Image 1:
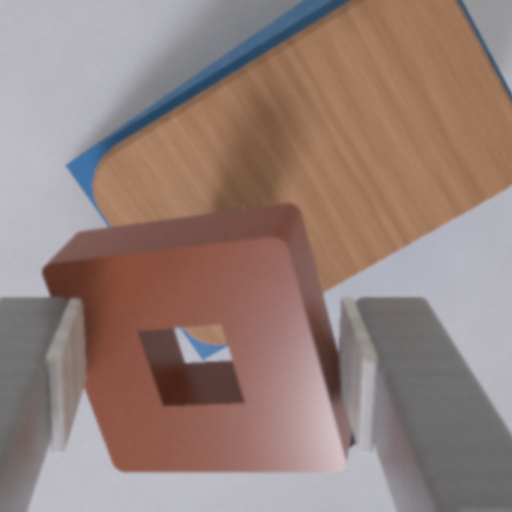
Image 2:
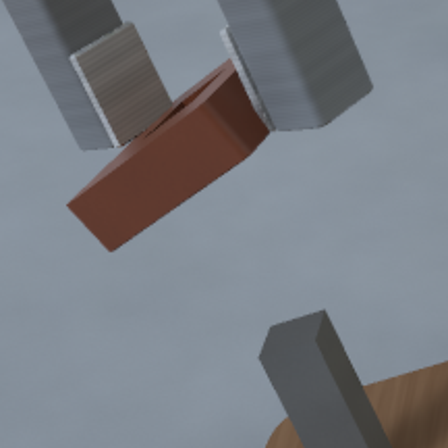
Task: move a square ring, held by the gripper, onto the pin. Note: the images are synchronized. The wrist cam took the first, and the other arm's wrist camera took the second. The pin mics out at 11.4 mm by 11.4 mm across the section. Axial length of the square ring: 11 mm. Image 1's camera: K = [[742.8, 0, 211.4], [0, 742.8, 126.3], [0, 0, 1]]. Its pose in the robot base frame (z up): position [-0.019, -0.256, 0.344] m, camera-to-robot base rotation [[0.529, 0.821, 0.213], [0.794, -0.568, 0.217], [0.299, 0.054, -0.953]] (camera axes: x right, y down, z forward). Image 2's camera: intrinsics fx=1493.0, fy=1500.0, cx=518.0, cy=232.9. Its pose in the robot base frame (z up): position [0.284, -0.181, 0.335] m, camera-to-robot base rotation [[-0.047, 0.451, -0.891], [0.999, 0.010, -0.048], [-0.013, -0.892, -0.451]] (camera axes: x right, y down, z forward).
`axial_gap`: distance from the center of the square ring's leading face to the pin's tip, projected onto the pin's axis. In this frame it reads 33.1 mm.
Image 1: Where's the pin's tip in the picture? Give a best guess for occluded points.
(242, 292)
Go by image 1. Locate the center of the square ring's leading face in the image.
(211, 324)
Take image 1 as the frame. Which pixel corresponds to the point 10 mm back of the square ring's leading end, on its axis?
(193, 361)
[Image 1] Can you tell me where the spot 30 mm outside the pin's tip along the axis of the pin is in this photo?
(251, 369)
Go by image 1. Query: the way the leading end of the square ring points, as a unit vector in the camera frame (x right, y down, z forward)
[0.29, -0.33, 0.90]
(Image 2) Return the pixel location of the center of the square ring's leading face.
(229, 150)
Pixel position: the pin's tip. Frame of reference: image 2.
(292, 333)
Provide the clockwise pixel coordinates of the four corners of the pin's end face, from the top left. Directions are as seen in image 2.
(270, 326), (325, 309), (315, 340), (258, 358)
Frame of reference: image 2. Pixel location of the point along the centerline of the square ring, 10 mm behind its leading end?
(192, 108)
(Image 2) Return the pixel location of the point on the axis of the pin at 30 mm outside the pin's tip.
(222, 193)
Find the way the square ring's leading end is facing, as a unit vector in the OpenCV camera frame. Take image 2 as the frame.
[0.62, 0.74, 0.27]
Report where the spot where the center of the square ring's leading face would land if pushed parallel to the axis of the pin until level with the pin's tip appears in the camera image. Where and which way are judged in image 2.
(302, 299)
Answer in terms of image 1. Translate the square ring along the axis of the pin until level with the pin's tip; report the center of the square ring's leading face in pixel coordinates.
(209, 247)
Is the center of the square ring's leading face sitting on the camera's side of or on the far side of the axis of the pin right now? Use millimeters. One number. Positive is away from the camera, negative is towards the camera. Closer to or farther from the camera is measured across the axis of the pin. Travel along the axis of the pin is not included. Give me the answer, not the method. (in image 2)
11.9
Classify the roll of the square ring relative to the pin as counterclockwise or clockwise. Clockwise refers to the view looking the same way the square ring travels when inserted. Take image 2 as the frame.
clockwise
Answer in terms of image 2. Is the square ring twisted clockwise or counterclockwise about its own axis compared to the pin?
clockwise
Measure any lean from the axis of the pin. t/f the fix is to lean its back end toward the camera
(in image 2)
true
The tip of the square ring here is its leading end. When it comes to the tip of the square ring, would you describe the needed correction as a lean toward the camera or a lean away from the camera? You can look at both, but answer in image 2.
Away
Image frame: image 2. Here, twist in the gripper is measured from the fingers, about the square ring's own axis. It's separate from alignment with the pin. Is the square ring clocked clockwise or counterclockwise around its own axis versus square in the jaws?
counterclockwise
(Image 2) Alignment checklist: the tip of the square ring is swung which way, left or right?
right
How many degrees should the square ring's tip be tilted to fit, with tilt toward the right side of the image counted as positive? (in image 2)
-15°
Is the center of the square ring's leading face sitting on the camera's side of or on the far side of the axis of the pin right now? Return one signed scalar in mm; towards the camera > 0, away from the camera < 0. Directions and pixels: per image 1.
11.1
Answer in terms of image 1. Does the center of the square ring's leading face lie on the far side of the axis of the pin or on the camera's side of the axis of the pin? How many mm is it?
11.1 mm to the camera's side
